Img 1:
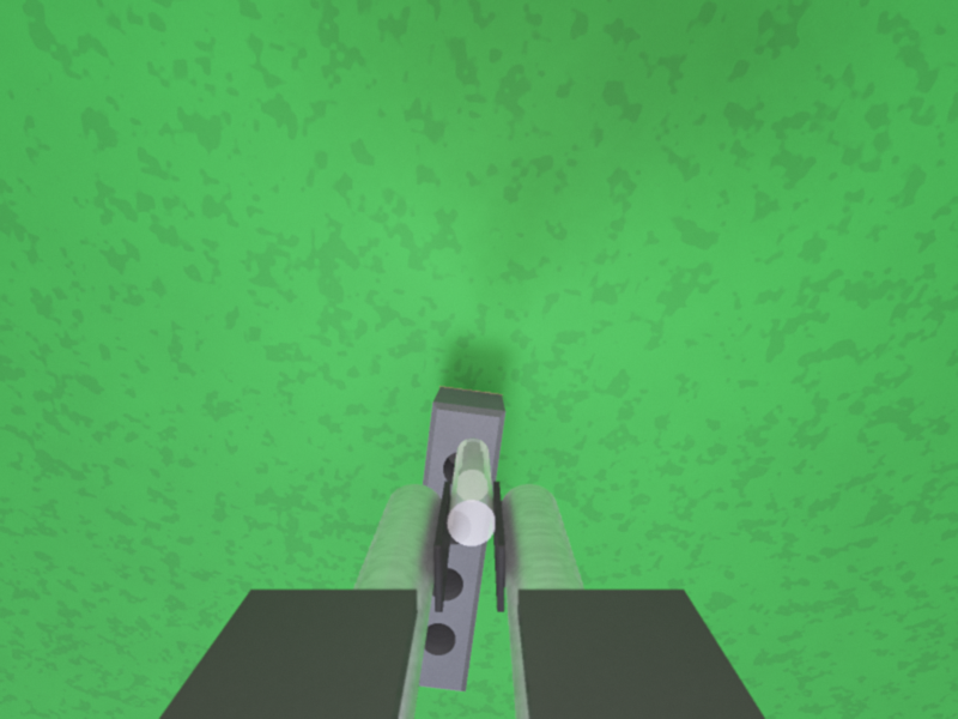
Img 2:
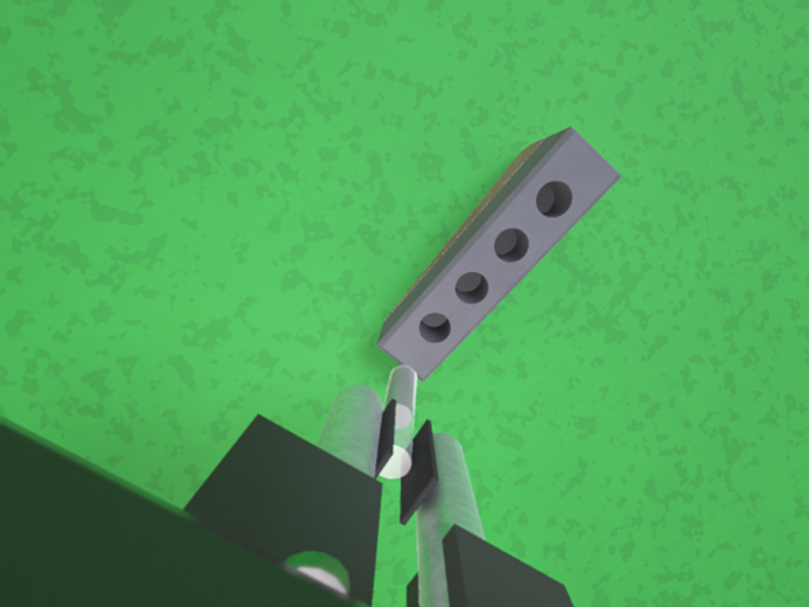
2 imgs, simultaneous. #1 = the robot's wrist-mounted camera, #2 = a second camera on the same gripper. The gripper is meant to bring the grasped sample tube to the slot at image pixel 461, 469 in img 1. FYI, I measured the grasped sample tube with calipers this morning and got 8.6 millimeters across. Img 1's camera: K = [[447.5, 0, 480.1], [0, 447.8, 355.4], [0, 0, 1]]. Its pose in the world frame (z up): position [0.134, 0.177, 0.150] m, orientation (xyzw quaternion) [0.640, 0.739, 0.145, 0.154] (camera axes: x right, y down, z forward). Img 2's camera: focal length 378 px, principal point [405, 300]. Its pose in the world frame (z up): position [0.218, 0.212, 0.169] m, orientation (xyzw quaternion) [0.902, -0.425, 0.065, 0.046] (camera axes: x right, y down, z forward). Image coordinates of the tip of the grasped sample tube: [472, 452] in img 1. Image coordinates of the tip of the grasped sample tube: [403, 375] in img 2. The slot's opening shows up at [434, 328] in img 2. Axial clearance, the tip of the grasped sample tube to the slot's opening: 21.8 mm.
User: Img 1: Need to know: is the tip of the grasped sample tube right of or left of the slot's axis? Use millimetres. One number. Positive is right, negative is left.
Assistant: 3.0

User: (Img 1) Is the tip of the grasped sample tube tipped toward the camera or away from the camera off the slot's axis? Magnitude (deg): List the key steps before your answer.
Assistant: Tip at [472, 452]
30 mm back along its center line: [471, 499]
If it were straight, that would be at [470, 500]
The difference has a component of 1.2 px toward the camera
At about 4.71 px/mm, that's 1.2 / 4.71 = 0.3 mm
Its rear end leans asin(0.3 / 30) = 1° that way, so its tip points away from the camera
Answer: Away, 1 degree

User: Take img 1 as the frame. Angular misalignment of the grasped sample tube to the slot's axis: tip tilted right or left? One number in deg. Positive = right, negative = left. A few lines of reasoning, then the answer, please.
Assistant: Tip at [472, 452]
30 mm back along its center line: [471, 499]
If it were straight, that would be at [470, 500]
The difference has a component of 1.5 px right
At about 4.91 px/mm, that's 1.5 / 4.91 = 0.3 mm
Its rear end leans asin(0.3 / 30) = 1° that way, so its tip points left
Answer: -1

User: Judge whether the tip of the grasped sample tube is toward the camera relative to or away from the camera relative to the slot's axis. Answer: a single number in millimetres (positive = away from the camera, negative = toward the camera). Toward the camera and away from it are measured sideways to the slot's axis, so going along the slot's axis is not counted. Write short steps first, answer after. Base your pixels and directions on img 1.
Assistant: Img 1: tip at [472, 452], slot at [461, 469]
Img 2: tip at [403, 375], slot at [434, 328]
Let g be the gap along the axis, d the offset away from img 1's camera, and s the offset to the right in img 1
s ≈ 3.0 mm
In img 1 it looks -4.7 mm out along the axis: 0.35 g + 0.94 d - 0.03 s = -4.7
In img 2 it looks 14.5 mm out along the axis: 0.34 g - 0.69 d - 0.64 s = 14.5
Solving: g = 21.8 mm, d = -13.0 mm
Answer: -13.0

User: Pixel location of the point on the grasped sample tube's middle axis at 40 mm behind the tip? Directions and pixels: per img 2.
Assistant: [391, 460]

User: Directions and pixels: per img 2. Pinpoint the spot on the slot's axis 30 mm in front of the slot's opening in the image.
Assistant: [437, 363]

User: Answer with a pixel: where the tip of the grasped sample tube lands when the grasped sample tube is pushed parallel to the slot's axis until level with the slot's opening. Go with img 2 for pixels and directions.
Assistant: [406, 349]

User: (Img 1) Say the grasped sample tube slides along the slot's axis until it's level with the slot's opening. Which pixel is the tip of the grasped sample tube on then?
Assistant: [474, 430]
